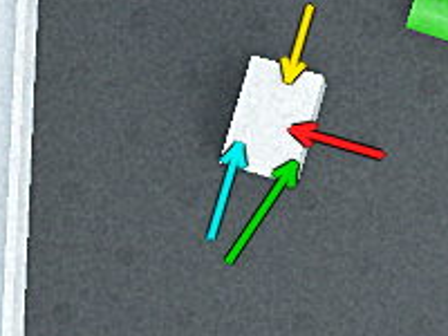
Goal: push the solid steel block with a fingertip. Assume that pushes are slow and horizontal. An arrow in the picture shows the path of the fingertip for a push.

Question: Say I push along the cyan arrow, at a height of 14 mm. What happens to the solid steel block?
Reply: It slides, and turns clockwise by about 15° (seen from above).
